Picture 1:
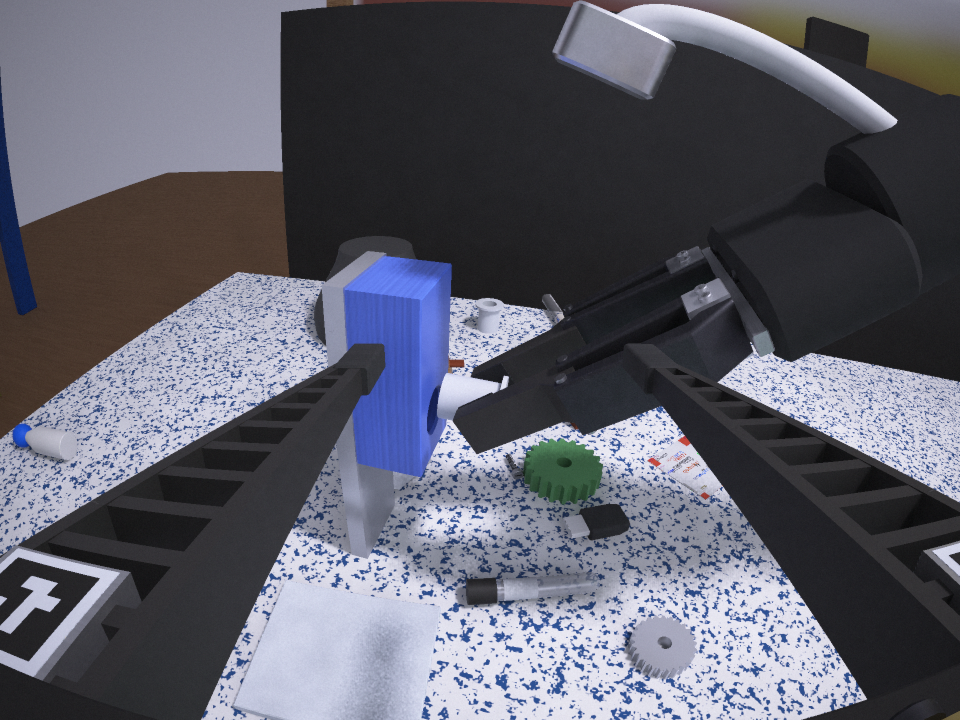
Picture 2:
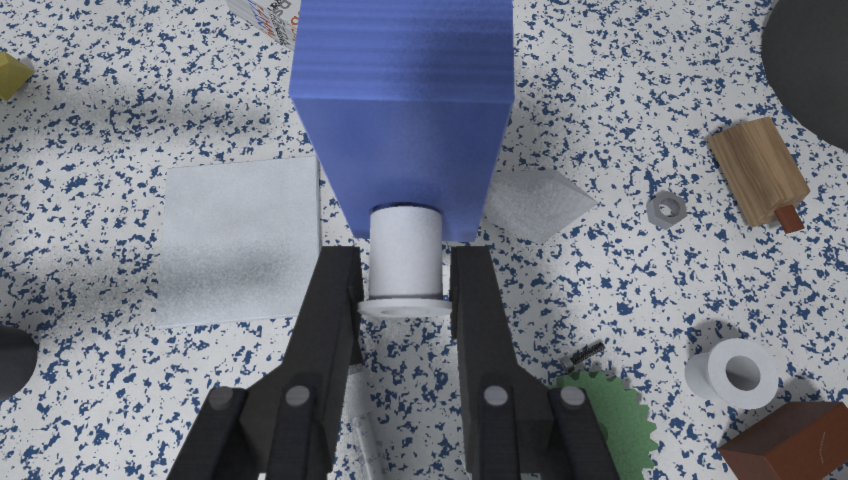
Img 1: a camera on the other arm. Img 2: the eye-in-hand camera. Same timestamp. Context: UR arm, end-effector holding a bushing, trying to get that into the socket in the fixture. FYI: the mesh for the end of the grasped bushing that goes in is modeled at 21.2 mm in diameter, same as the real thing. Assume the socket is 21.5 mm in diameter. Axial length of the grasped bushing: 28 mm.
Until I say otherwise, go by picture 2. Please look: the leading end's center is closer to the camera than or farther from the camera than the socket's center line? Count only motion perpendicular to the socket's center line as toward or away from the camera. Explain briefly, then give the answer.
Picture 2: leading end at (406, 217), socket at (406, 216)
Picture 1: leading end at (442, 395), socket at (434, 410)
Let g be the gap along the axis, d the offset away from picture 2's camera, and s the offset to the right in picture 2
s ≈ 0.1 mm
In picture 2 it looks 0.4 mm out along the axis: 0.94 g + 0.35 d = 0.4
In picture 1 it looks -7.6 mm across the axis (down is positive): 0.85 d - 0.53 s = -7.6
Solving: g = 3.7 mm, d = -8.9 mm
Answer: Closer
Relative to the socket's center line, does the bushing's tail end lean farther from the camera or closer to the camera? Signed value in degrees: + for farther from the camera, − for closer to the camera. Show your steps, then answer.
If it were straight, the bushing would be seen about 70° from end-on
It's seen about 73° from end-on
Its tail end leans 73 - 70 = 3° farther from the camera, so its leading end points closer to the camera
Answer: 3
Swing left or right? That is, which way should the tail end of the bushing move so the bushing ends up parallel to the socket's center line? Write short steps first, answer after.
Leading end at (406, 217)
20 mm back along its center line: (405, 284)
If it were straight, that would be at (402, 283)
The difference has a component of 3.2 px right
At about 3.48 px/mm, that's 3.2 / 3.48 = 0.9 mm
Its tail end leans asin(0.9 / 20) = 3° that way, so its leading end points left
Answer: Left
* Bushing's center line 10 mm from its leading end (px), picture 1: (463, 399)
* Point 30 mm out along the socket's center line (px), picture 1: (496, 421)
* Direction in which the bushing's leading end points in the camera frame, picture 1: [-0.98, -0.19, 0.10]
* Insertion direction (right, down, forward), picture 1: [-0.97, -0.15, 0.17]
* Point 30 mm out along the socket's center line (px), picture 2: (401, 310)
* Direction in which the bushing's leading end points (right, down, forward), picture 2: [-0.01, -0.97, 0.25]
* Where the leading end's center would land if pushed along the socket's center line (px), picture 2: (406, 205)
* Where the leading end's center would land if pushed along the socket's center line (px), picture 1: (435, 393)
